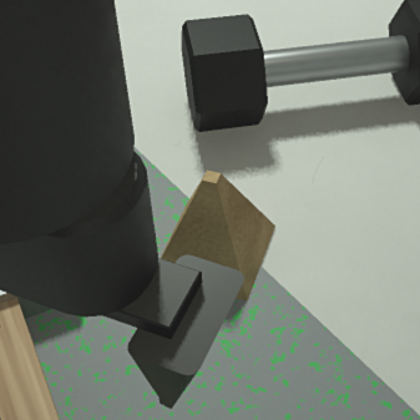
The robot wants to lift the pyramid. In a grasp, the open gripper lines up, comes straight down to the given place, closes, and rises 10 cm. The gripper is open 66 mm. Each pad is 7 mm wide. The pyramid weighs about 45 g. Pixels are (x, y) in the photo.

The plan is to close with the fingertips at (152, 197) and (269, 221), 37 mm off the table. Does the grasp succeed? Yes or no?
Yes
